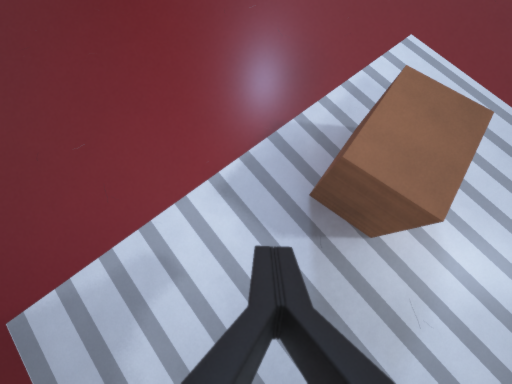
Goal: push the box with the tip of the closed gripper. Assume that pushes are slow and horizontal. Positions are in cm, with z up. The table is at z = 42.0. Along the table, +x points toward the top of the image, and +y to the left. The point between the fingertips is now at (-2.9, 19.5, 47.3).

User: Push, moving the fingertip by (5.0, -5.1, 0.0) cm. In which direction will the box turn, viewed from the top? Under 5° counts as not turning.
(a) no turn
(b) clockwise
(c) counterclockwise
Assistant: b

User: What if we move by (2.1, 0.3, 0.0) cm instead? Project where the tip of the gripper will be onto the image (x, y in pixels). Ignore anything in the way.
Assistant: (264, 210)

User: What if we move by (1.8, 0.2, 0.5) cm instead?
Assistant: (266, 215)
